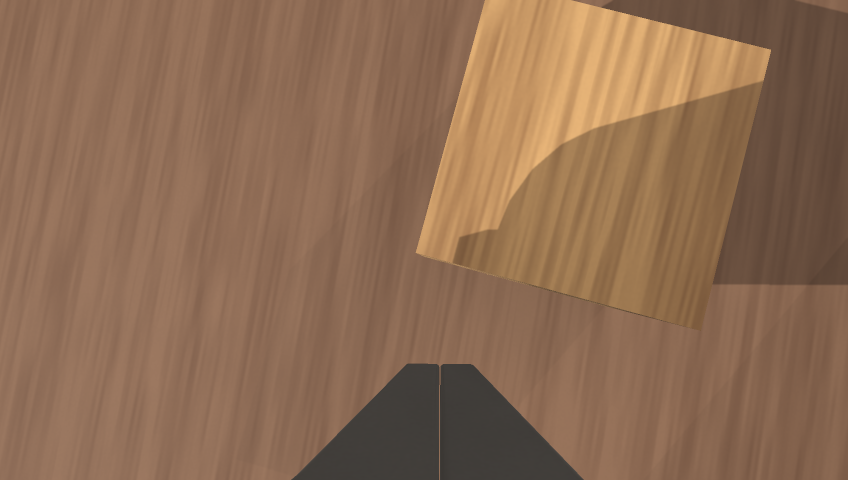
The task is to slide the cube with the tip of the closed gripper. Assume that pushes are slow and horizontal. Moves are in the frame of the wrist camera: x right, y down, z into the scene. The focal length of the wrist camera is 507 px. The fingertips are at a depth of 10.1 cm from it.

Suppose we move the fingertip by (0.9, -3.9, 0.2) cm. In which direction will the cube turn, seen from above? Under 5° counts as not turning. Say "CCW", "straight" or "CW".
CW

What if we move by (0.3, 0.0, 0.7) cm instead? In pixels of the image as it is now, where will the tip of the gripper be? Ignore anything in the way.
(454, 368)

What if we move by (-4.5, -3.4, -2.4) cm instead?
(149, 196)

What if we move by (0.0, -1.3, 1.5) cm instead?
(437, 303)
